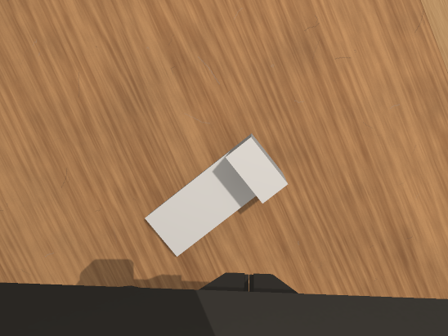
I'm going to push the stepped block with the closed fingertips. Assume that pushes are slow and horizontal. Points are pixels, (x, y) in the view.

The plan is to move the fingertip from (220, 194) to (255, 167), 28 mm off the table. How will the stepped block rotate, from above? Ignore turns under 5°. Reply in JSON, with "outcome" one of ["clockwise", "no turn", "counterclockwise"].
{"outcome": "no turn"}
